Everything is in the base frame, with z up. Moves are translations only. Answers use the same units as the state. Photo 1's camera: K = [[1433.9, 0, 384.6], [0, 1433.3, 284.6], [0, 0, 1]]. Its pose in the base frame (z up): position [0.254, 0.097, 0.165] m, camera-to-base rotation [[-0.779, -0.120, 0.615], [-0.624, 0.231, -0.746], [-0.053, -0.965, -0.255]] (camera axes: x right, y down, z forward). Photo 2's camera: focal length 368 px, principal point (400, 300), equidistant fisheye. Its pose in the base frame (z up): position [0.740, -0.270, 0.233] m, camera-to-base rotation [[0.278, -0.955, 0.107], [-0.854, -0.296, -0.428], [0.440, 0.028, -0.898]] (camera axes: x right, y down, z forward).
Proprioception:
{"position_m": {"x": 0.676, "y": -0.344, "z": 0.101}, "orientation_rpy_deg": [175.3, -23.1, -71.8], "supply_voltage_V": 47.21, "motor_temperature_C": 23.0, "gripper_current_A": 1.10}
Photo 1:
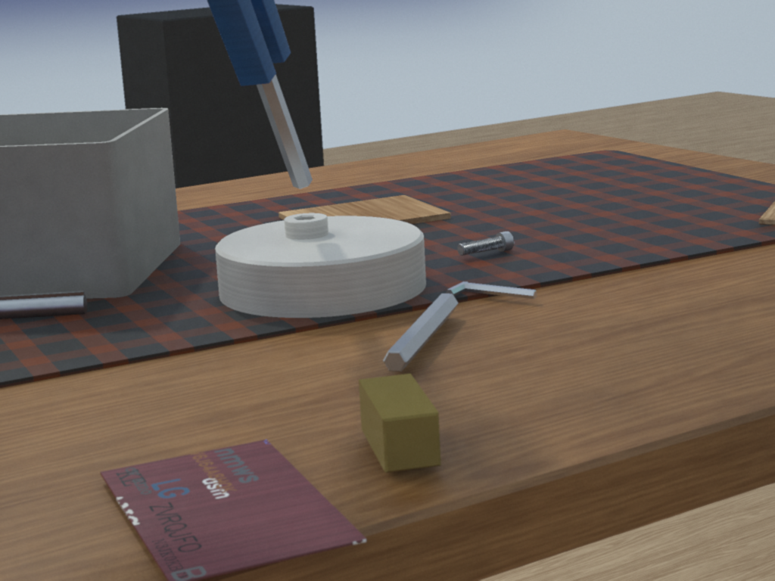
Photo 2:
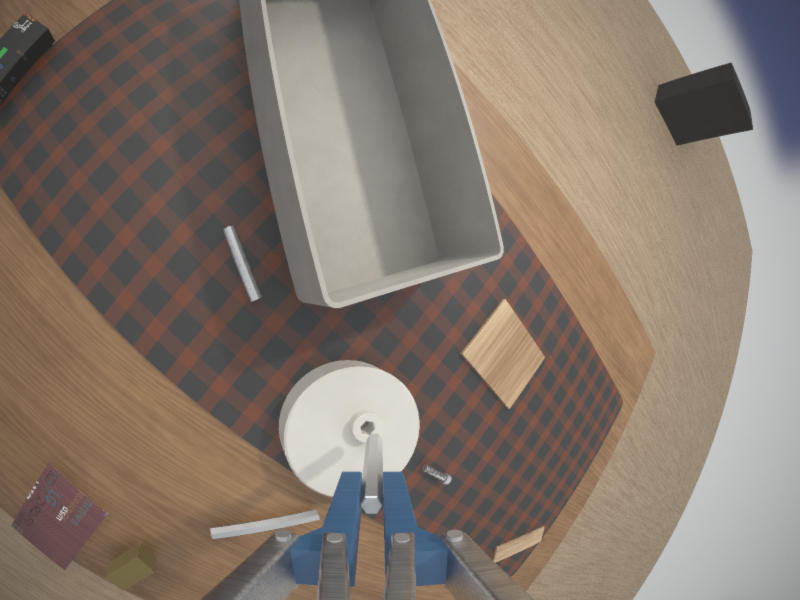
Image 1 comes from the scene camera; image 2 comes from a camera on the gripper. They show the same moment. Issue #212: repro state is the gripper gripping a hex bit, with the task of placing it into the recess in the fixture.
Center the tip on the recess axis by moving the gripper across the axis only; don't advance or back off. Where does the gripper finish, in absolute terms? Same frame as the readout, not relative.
{"x": 0.677, "y": -0.346, "z": 0.101}
